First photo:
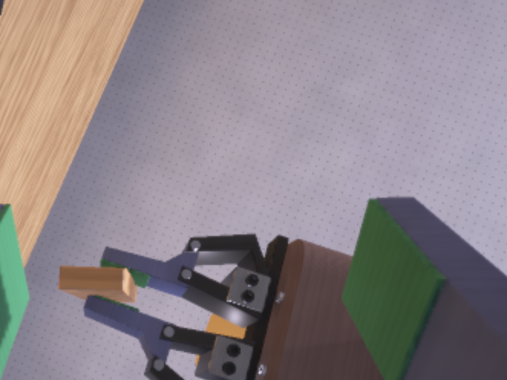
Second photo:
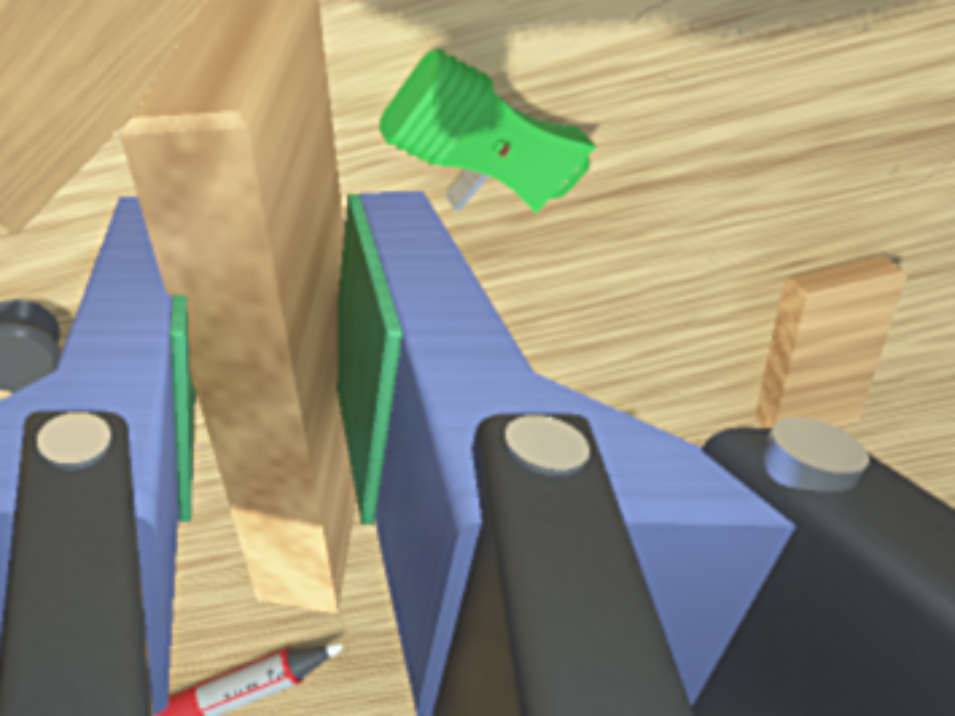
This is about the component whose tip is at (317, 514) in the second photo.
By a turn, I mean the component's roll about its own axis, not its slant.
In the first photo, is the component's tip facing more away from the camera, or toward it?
toward

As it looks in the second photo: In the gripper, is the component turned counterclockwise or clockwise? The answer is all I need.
clockwise

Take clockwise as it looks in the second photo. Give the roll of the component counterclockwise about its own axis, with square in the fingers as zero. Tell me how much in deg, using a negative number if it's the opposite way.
-15
